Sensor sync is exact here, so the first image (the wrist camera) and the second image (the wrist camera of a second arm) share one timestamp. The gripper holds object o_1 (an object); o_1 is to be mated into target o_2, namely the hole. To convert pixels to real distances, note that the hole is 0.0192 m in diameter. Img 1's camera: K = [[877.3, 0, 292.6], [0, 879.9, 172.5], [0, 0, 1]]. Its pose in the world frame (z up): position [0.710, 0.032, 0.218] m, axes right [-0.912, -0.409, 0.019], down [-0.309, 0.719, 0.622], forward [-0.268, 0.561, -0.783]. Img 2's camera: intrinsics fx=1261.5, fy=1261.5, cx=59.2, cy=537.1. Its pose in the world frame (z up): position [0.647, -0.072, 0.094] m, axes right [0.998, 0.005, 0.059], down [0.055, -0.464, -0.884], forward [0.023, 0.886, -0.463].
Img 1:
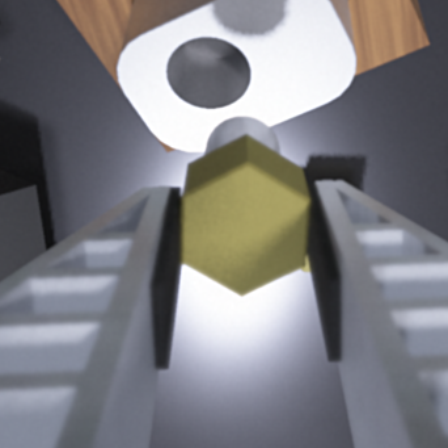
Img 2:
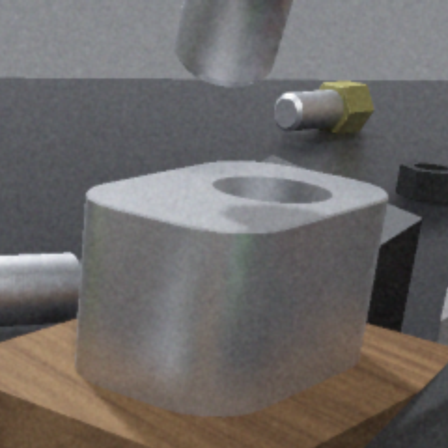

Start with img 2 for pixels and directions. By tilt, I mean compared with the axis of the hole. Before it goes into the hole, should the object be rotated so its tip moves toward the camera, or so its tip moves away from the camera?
It should be rotated so its tip moves toward the camera.
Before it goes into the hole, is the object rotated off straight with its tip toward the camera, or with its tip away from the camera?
It's rotated with its tip away from the camera.
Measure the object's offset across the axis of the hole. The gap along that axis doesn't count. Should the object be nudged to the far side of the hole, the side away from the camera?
No
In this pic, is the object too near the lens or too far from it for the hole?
Too far
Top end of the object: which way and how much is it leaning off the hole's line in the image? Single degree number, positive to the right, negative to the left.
9°
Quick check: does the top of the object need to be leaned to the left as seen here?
Yes.
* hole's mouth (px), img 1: [208, 74]
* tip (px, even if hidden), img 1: [242, 149]
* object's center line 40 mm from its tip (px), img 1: [244, 214]
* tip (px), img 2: [220, 66]
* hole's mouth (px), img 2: [272, 189]
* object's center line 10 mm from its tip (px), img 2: [236, 4]
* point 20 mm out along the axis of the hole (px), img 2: [290, 56]
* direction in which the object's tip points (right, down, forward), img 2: [-0.16, 0.66, 0.74]
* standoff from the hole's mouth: 17.5 mm
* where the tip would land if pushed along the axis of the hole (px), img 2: [207, 180]
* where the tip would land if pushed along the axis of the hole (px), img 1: [244, 102]
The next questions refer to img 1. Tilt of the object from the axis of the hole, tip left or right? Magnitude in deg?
0°
